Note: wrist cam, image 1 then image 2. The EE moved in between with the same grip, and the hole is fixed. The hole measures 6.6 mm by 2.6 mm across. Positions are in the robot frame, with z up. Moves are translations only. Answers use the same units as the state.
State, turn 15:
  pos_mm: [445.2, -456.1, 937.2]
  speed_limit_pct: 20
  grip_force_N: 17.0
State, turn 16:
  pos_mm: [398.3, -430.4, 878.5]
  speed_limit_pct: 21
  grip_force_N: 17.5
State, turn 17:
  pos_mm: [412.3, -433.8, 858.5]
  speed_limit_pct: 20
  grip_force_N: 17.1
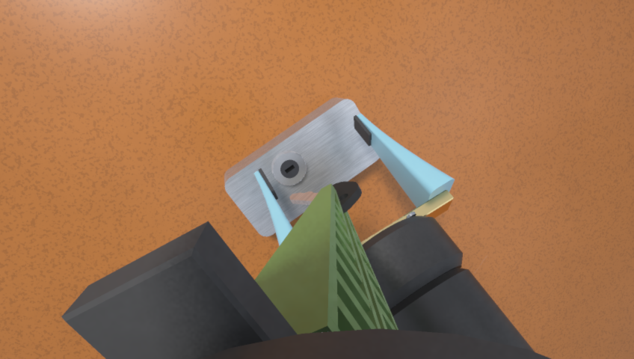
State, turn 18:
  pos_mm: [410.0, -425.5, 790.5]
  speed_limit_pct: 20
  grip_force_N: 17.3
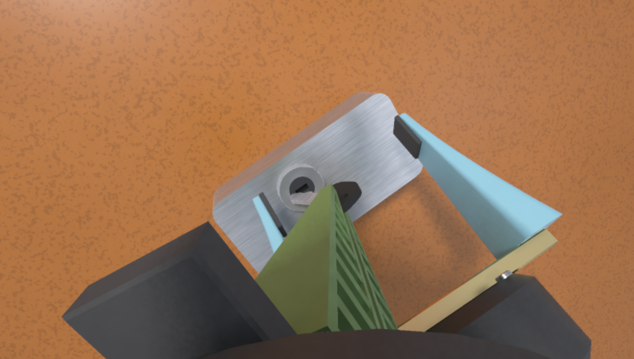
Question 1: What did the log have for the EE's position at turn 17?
[412.3, -433.8, 858.5]
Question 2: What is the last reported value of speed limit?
20%
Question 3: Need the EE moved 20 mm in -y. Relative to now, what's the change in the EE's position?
[0.0, -20.0, 0.0]
